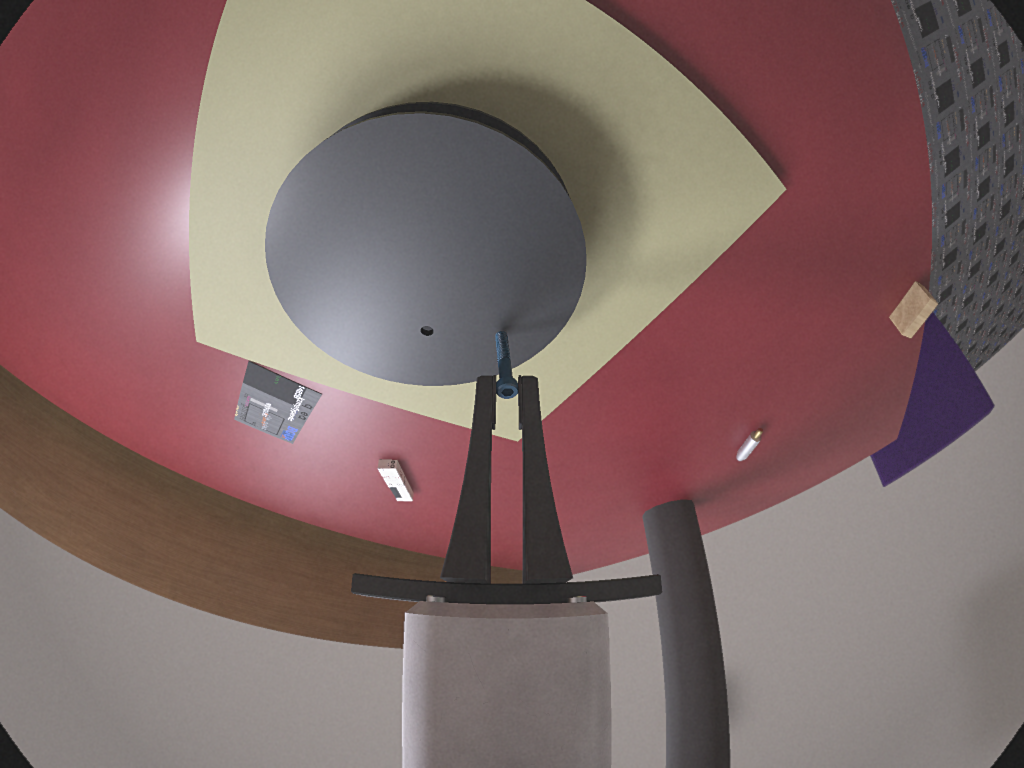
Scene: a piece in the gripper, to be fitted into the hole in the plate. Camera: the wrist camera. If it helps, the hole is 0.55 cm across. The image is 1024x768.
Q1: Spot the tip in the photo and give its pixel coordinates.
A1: (501, 335)
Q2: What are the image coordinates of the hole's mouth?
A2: (427, 331)
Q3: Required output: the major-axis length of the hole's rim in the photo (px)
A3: 13 px
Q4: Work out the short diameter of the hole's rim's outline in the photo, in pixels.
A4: 10 px
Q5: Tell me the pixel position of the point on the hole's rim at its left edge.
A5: (420, 330)
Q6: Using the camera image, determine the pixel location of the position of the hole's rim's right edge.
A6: (433, 331)
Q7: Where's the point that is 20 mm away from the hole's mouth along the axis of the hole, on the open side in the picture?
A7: (421, 368)
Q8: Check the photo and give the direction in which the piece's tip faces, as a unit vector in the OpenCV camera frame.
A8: [-0.09, -0.71, 0.69]
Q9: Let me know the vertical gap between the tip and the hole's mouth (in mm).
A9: 1.9 mm
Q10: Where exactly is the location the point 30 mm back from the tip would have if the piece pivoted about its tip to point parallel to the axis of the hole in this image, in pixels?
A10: (503, 395)
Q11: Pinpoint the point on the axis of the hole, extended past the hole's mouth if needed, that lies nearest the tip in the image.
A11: (426, 334)
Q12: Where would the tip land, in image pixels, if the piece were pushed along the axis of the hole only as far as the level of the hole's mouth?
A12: (501, 332)
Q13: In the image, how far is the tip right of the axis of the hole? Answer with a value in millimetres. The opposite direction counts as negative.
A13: +29.9
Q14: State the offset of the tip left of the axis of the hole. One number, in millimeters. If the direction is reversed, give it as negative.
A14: -29.9
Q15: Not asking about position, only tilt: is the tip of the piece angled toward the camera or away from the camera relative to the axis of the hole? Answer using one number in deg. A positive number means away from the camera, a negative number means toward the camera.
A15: +6
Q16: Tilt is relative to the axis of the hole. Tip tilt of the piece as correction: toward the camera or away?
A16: As correction, the tip should be tilted 6° toward the camera.
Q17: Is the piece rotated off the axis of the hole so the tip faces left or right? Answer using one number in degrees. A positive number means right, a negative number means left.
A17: -2
